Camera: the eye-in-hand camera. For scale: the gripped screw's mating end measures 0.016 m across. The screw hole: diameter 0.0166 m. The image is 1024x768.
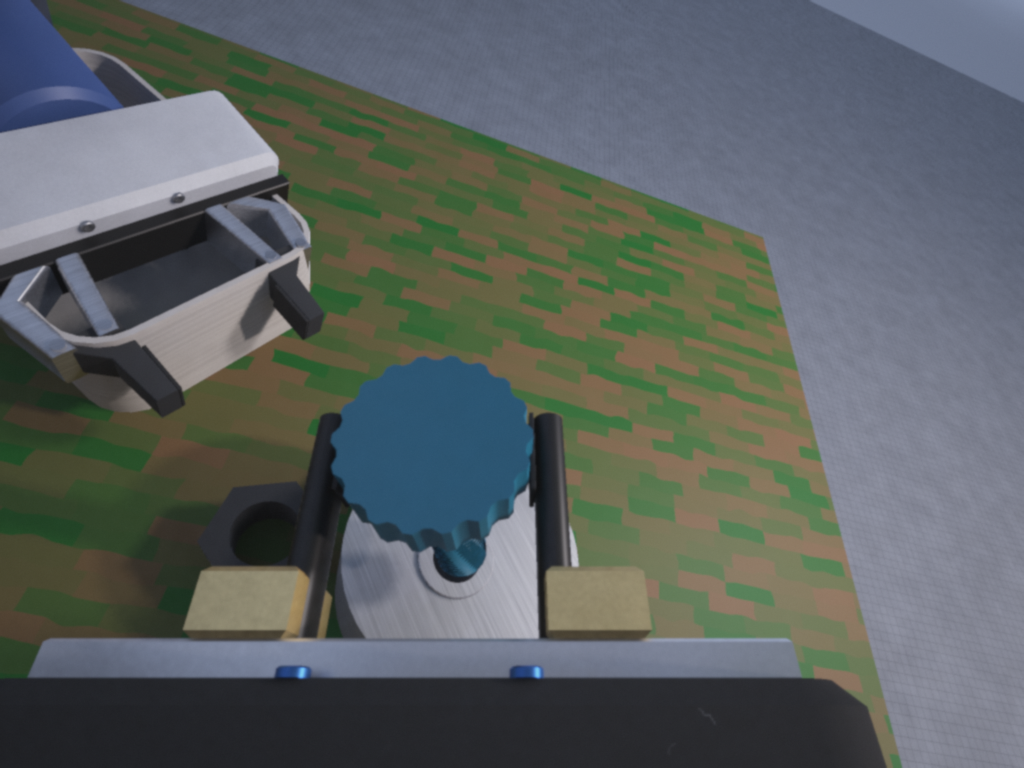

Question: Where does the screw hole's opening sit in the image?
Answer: (457, 557)

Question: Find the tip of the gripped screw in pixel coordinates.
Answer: (461, 551)

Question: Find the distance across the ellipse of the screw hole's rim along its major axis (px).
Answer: 49

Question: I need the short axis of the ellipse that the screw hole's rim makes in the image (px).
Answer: 47

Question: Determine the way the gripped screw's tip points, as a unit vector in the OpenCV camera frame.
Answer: [0.00, 0.55, 0.84]

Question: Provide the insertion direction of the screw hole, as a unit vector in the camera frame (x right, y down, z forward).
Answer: [-0.30, 0.52, 0.80]

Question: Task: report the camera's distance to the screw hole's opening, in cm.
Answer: 18.9 cm

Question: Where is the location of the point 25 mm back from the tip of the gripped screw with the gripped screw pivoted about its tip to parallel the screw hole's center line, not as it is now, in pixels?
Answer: (482, 526)

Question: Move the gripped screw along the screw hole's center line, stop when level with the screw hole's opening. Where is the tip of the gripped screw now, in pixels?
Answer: (450, 565)

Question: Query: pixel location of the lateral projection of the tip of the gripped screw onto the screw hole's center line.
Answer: (468, 543)

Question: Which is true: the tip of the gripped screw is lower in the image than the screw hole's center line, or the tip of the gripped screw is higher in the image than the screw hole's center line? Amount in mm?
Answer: 2.8 mm lower

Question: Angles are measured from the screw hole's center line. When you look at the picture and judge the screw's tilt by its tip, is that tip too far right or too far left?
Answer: The tip is too far right.

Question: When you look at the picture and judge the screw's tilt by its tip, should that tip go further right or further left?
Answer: The tip should go further left.

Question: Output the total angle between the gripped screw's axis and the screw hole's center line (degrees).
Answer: 18
